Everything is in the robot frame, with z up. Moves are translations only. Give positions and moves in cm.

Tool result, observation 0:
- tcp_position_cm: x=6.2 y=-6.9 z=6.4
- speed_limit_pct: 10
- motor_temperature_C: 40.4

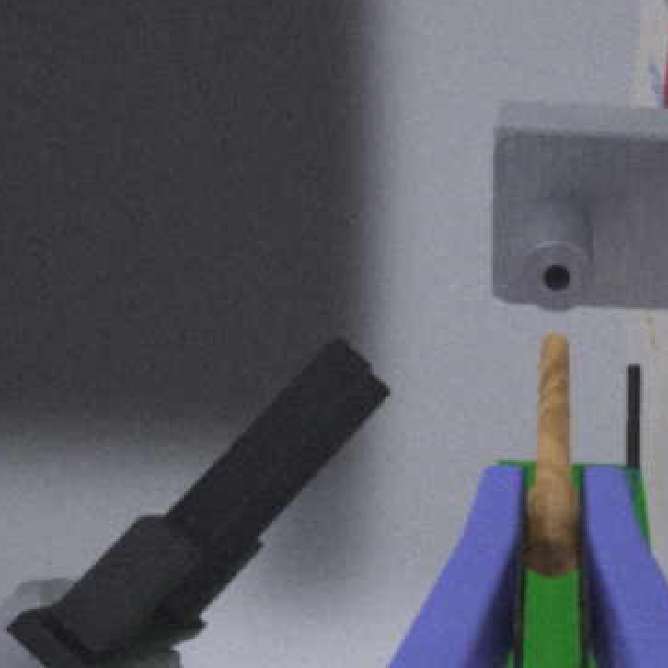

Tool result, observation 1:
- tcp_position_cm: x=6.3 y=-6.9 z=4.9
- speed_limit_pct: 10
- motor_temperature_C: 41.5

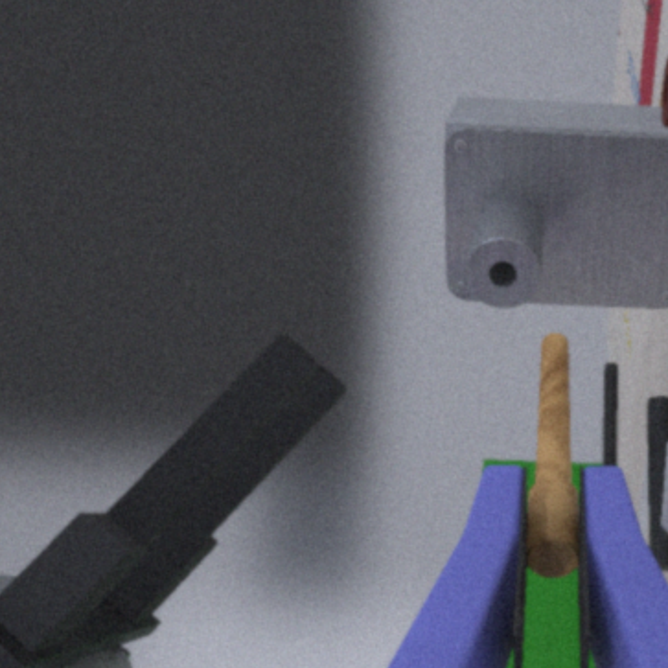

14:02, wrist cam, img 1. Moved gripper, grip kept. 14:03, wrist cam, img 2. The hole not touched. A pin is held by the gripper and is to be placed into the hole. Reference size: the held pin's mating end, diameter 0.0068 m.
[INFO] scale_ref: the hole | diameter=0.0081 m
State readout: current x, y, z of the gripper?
x=6.3 y=-6.9 z=4.9
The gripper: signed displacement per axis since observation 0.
x=0.1 y=0.0 z=-1.5
